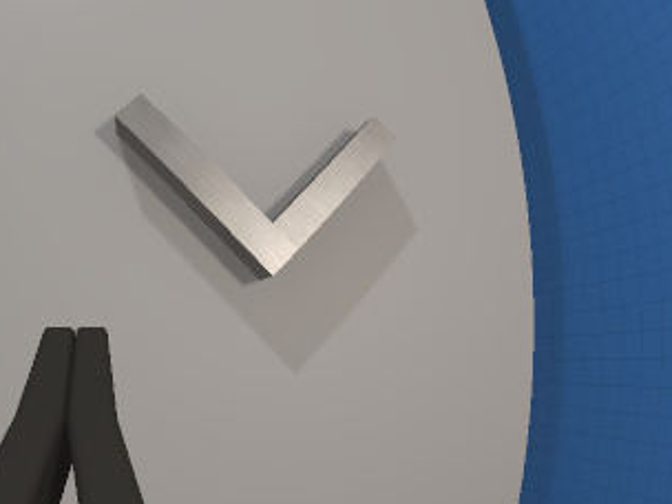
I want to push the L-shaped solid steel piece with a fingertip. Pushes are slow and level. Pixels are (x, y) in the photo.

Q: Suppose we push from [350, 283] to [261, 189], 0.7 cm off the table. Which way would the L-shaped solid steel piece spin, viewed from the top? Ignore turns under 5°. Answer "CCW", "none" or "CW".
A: none
